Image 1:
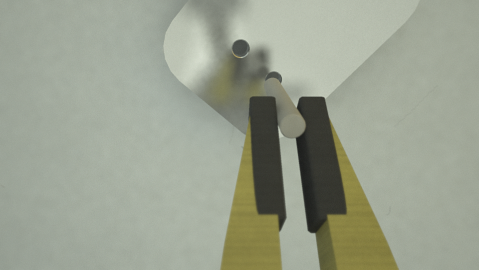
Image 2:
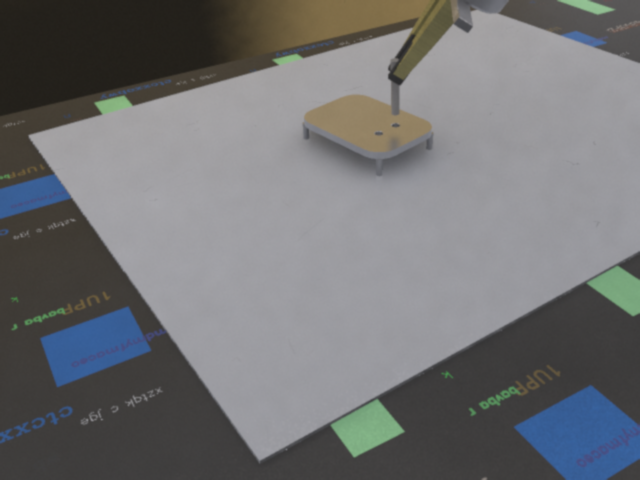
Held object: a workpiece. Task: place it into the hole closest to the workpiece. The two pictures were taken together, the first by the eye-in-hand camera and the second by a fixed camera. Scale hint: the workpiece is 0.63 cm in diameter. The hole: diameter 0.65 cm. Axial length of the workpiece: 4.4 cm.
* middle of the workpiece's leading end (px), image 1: (272, 85)
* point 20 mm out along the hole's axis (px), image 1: (283, 93)
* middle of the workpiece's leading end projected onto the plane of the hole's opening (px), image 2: (395, 126)
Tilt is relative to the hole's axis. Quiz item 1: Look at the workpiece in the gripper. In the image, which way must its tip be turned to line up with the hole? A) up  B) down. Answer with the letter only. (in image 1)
A
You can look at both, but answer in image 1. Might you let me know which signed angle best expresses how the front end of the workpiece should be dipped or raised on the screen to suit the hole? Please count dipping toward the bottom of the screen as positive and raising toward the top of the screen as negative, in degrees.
-2°
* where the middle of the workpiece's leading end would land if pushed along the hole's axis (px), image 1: (267, 78)
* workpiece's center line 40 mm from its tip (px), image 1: (289, 120)
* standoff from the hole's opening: 11.0 mm
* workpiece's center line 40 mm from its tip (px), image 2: (394, 65)
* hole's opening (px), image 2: (395, 125)
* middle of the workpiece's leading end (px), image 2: (395, 113)
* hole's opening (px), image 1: (273, 80)
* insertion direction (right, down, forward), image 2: [0.03, 0.81, 0.59]
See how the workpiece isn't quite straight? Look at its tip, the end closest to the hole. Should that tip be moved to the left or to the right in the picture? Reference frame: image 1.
Left
